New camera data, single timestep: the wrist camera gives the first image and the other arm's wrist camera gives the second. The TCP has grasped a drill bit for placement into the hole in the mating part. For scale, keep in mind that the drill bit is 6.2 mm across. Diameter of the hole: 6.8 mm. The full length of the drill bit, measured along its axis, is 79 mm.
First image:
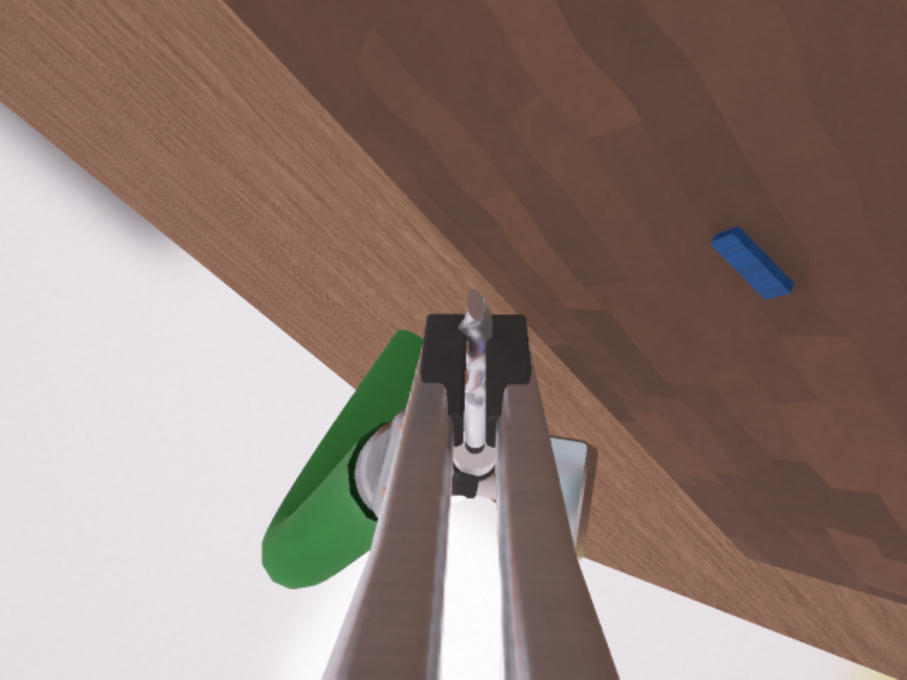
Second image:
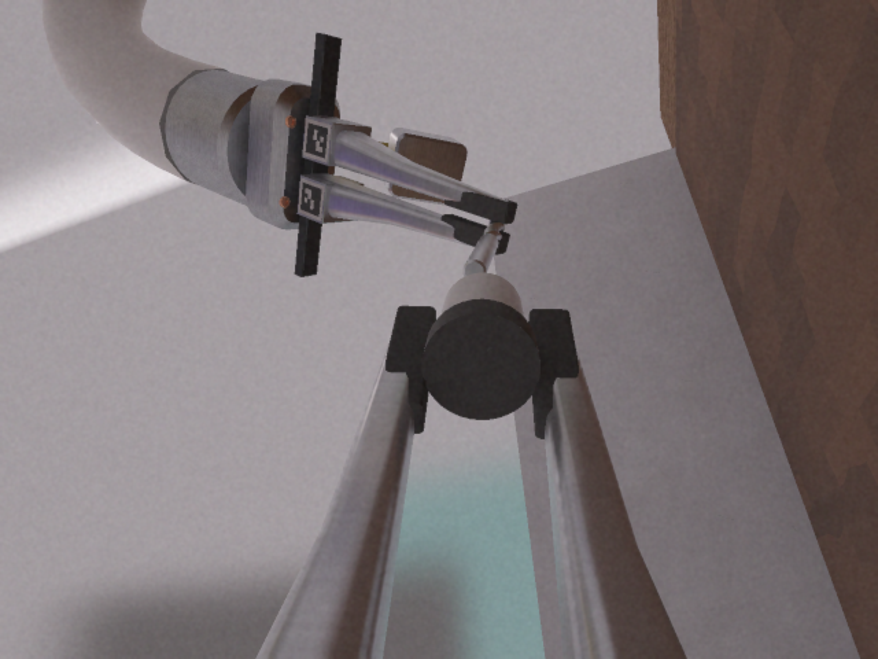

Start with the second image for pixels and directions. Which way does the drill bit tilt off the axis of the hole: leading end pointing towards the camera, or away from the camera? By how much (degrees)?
Towards, 1°

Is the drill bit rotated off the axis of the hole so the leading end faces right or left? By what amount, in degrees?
Left, 6°

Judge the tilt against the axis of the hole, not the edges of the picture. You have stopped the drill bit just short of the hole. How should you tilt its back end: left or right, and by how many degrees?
Left, 6°

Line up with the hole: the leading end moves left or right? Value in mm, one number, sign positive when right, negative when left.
2

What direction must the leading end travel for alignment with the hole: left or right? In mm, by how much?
Right, 2 mm

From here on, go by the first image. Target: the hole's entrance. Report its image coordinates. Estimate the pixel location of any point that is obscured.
(474, 444)

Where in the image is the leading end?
(475, 437)

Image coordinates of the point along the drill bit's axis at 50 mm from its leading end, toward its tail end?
(475, 371)

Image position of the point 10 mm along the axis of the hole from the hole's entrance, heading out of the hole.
(474, 439)

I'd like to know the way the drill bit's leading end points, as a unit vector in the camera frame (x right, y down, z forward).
[0.03, 0.44, 0.90]

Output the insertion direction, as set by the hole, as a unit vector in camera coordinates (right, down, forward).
[0.04, 0.34, 0.94]

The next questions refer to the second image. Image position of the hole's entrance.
(482, 310)

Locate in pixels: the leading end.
(474, 271)

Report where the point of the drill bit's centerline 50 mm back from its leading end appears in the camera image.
(493, 233)

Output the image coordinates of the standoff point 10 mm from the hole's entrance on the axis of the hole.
(482, 295)

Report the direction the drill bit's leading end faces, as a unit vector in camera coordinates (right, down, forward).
[-0.19, 0.36, -0.92]

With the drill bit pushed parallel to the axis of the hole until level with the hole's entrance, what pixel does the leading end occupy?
(471, 307)

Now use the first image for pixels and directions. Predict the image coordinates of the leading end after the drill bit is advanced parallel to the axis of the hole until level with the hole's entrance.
(475, 451)

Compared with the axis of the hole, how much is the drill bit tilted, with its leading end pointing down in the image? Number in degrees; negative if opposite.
6

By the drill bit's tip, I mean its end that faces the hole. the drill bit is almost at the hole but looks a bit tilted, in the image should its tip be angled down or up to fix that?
its tip should be angled up.
